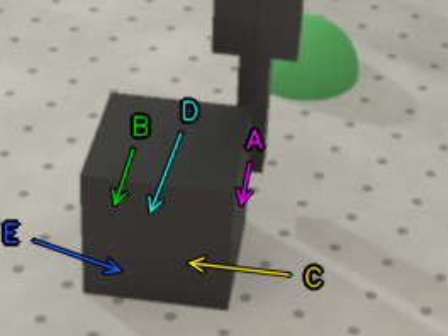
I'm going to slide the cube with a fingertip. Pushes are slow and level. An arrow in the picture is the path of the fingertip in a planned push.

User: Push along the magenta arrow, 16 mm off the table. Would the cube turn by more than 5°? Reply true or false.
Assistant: true
